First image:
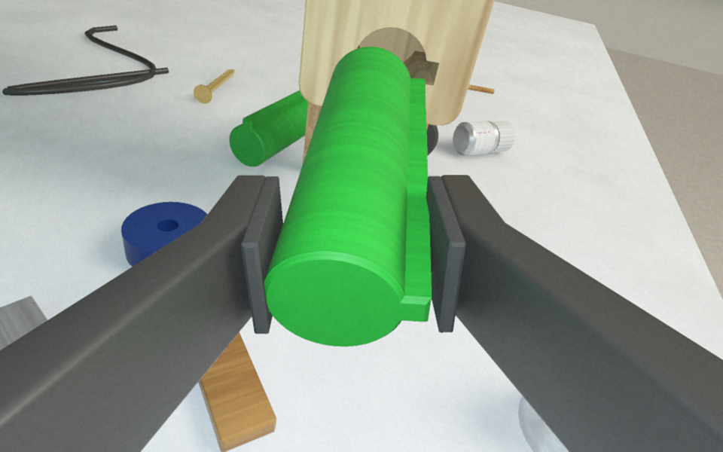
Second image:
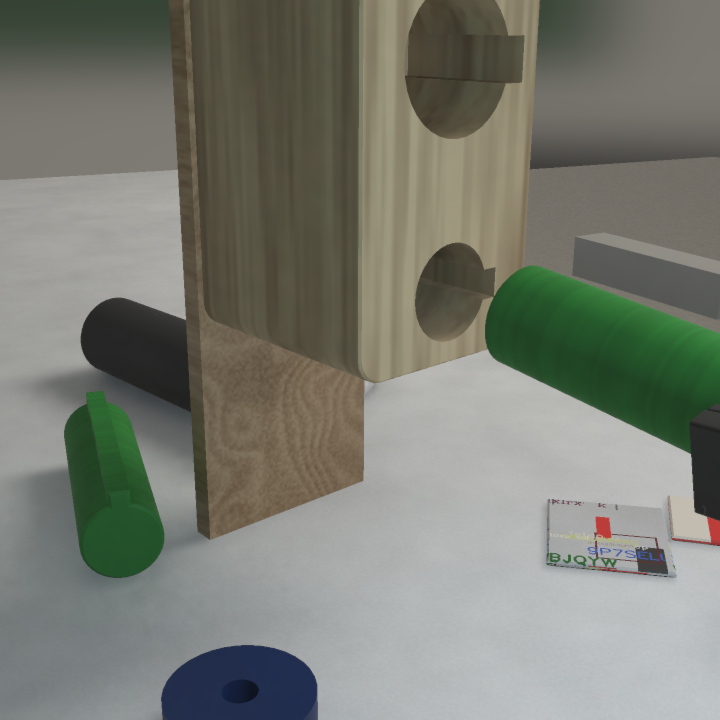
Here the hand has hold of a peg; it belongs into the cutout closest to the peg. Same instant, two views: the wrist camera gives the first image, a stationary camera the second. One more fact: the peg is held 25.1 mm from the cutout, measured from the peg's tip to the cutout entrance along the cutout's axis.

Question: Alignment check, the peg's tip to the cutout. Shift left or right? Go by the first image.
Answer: Right
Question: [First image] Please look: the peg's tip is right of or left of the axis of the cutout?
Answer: Left
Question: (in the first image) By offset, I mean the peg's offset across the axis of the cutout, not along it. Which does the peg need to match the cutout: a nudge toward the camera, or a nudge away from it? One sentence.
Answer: It needs a nudge away from the camera.
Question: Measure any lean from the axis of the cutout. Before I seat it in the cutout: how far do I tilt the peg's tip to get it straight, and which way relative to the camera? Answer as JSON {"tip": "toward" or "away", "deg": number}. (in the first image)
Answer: {"tip": "away", "deg": 5.2}
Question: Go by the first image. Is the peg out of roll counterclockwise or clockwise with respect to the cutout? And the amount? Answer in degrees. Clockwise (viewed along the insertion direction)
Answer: Counterclockwise, 8.9 degrees
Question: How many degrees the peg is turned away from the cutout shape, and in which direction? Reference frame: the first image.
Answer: 8.9° counterclockwise
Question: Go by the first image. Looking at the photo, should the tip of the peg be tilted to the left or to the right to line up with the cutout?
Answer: To the left.
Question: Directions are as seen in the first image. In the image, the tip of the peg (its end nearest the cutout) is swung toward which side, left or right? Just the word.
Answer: right
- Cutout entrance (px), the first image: [389, 66]
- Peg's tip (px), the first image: [371, 85]
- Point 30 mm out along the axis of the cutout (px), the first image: [391, 100]
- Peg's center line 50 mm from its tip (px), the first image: [352, 196]
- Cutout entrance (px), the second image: [451, 292]
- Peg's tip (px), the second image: [518, 314]
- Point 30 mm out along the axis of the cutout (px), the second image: [553, 320]
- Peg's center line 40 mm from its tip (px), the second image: [679, 382]
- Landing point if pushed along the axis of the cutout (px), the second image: [433, 290]
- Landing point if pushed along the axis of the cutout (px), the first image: [372, 58]
